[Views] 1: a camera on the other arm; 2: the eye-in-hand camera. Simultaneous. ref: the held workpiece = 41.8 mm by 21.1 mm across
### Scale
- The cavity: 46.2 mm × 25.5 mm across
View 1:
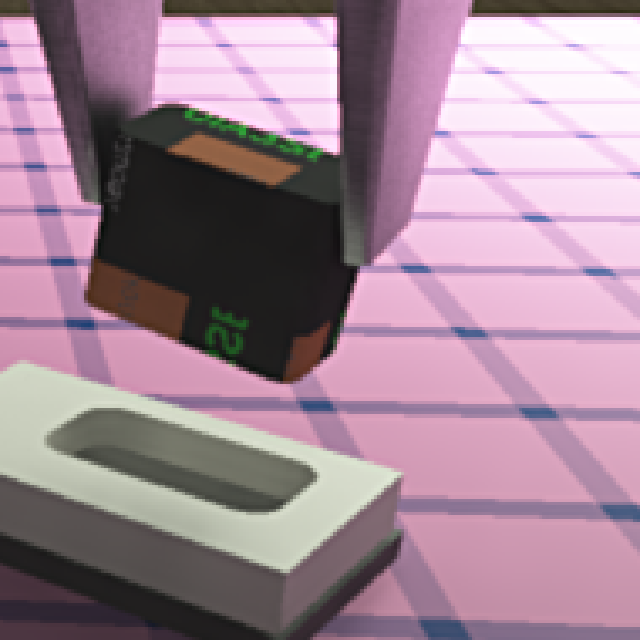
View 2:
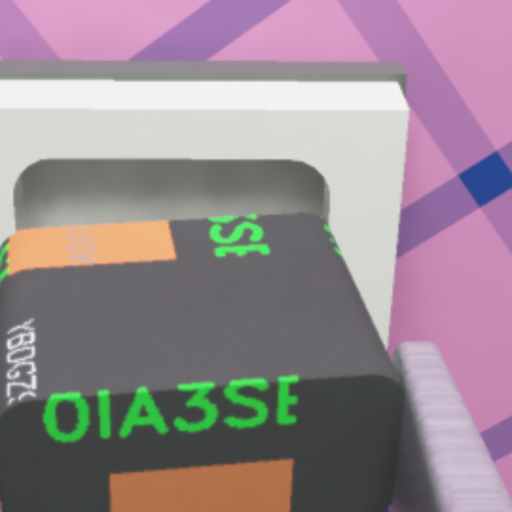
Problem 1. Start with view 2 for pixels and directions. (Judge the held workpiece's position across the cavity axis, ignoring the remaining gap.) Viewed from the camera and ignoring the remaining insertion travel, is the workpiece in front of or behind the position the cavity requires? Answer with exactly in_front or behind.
in_front
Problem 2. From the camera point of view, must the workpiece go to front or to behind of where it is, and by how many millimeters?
To behind, 5 mm
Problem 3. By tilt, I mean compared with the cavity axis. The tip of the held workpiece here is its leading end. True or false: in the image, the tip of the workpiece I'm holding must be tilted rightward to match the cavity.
True
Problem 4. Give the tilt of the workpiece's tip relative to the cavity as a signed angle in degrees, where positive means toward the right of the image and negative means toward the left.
-9°
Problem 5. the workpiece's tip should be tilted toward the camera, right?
no
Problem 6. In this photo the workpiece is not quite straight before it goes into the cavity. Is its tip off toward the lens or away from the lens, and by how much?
Toward the lens, 3°
